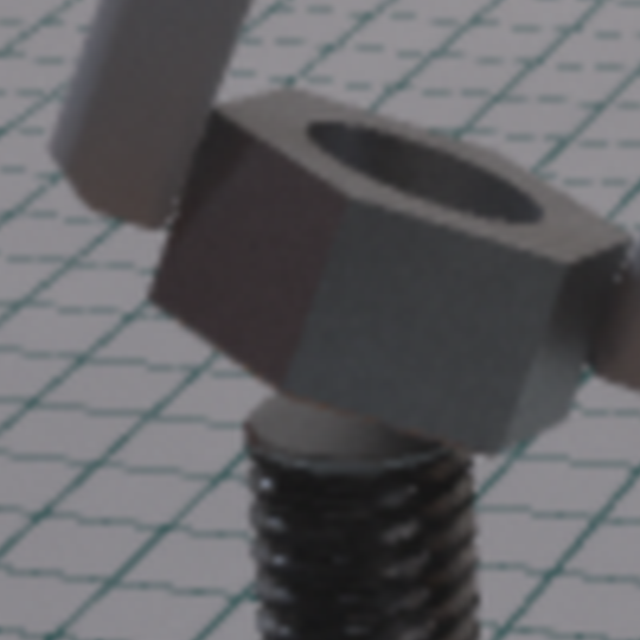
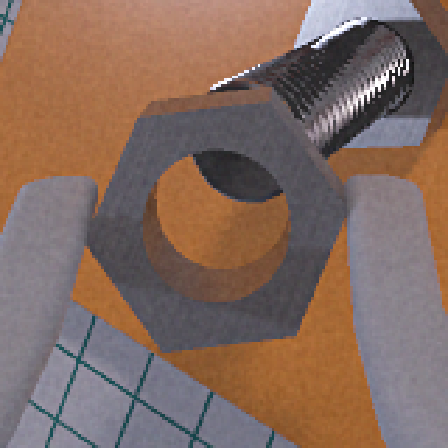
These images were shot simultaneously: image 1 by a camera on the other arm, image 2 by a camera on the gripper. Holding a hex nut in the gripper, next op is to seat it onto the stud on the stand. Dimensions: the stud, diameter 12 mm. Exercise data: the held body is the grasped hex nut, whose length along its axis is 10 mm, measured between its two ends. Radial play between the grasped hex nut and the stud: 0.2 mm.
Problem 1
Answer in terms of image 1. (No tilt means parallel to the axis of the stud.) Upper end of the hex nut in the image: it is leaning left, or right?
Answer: right
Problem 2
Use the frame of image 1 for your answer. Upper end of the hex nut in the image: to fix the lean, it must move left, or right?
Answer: left
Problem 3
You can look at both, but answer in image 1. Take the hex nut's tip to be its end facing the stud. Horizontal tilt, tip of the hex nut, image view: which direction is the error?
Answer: Left
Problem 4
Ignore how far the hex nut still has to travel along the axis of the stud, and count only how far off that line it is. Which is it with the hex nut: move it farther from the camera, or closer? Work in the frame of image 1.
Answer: Move it farther from the camera, 4.1 mm.
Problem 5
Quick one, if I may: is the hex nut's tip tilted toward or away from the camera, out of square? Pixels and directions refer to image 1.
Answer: Toward
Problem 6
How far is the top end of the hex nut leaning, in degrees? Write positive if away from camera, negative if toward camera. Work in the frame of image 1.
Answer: +6°
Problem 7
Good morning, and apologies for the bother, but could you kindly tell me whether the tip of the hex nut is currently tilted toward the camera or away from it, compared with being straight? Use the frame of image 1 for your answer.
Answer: Toward
